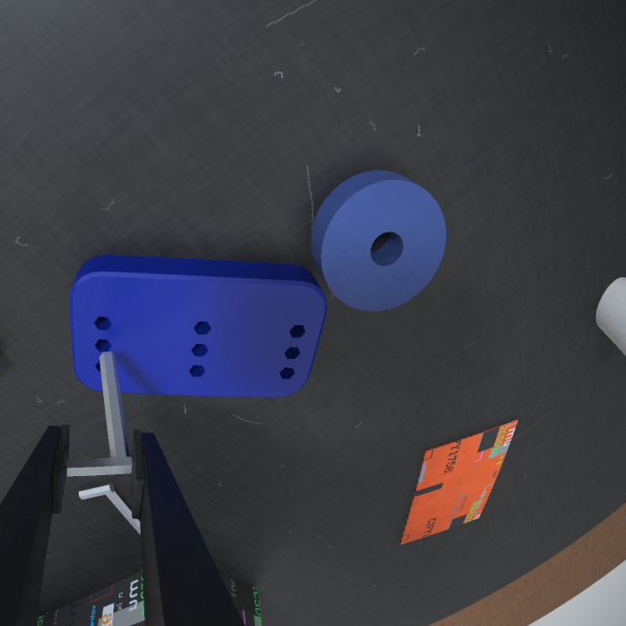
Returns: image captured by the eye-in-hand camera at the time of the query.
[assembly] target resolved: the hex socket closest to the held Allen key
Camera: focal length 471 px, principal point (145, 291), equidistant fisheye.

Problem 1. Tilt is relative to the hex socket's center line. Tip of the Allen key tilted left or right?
Left

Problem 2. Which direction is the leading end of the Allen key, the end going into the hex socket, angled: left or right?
left

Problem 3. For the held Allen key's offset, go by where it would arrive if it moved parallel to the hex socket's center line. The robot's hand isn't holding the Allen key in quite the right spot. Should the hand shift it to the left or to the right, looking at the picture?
It should shift it to the left.

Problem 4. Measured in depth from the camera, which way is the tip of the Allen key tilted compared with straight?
Toward the camera

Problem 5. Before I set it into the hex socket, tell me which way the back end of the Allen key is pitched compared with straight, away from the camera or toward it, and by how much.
Away from the camera by 8°

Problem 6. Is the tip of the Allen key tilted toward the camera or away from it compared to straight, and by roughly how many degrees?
Toward the camera, 8°

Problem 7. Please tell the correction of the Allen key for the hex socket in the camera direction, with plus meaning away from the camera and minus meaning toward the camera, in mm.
+1 mm
